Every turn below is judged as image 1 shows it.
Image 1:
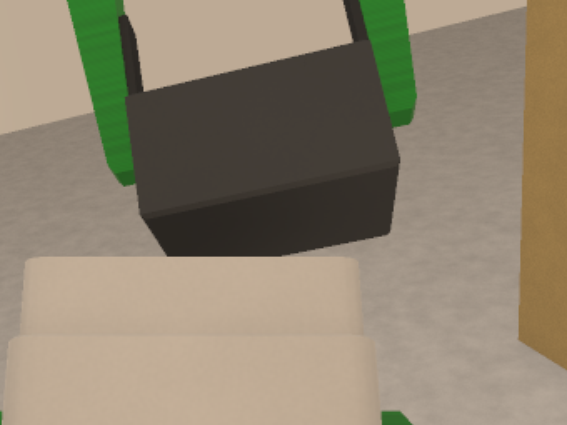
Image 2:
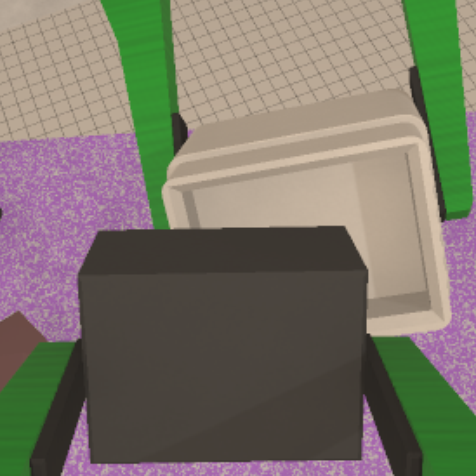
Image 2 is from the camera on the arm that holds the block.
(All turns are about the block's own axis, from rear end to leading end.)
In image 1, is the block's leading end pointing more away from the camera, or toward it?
toward
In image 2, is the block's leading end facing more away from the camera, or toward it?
away
